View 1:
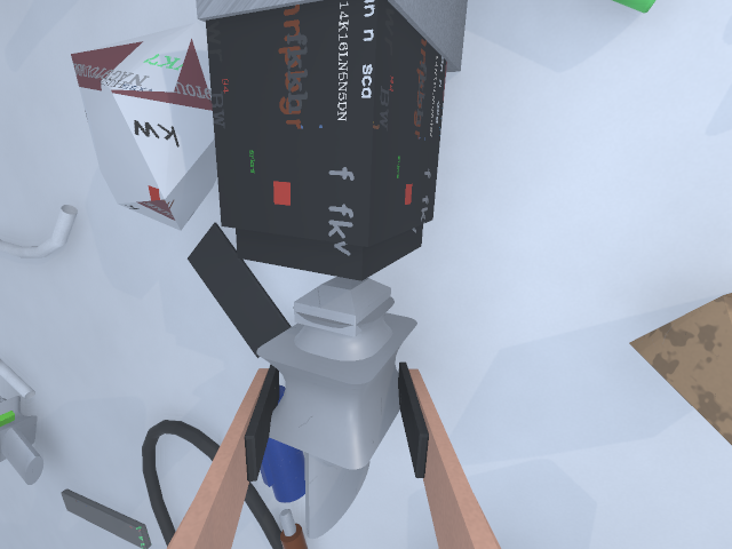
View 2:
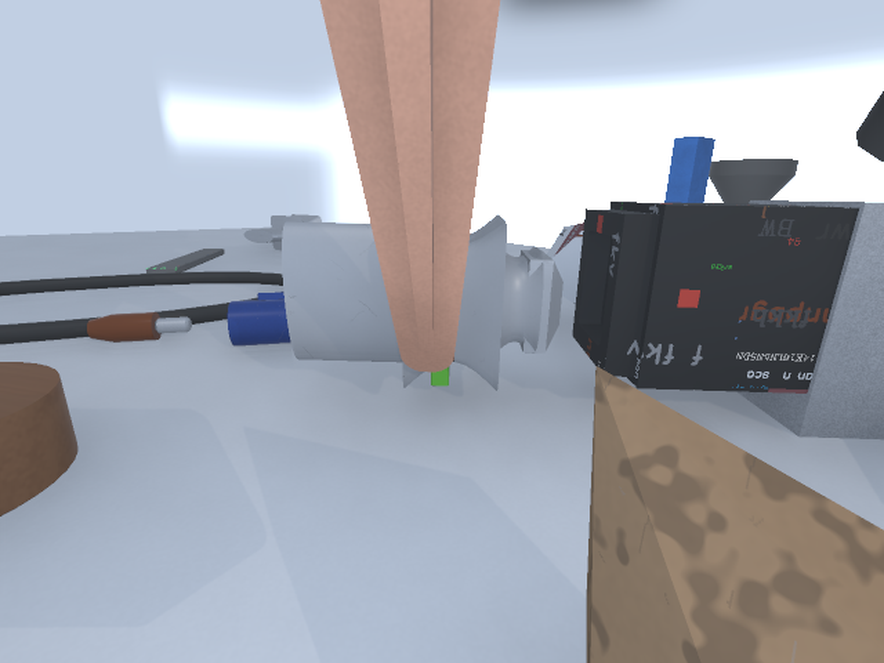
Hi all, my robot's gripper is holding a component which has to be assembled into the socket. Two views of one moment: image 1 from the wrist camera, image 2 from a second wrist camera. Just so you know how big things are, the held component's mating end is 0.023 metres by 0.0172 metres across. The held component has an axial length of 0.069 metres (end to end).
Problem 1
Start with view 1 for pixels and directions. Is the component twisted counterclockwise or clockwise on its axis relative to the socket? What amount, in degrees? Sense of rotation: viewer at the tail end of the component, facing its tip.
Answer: 1 deg clockwise
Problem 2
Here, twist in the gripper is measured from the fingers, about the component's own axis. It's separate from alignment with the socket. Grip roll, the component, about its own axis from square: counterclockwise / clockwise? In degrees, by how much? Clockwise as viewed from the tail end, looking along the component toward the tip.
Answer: 28 deg counterclockwise
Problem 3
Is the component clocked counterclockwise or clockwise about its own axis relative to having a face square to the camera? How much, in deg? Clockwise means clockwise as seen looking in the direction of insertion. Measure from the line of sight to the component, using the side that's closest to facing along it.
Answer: 27 deg counterclockwise
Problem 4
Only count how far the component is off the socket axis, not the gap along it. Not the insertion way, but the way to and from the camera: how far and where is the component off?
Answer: 3 mm too far from the camera
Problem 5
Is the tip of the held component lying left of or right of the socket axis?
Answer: right
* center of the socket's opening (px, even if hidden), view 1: (339, 251)
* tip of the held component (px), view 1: (346, 281)
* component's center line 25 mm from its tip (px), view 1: (344, 365)
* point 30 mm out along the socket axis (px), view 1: (337, 359)
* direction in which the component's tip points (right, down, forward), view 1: [0.04, -0.96, -0.29]
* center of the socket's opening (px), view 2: (593, 285)
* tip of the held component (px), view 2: (557, 299)
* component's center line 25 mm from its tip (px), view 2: (460, 297)
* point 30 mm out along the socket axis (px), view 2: (475, 283)
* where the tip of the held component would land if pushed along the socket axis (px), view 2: (592, 300)
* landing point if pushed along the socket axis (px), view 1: (346, 248)
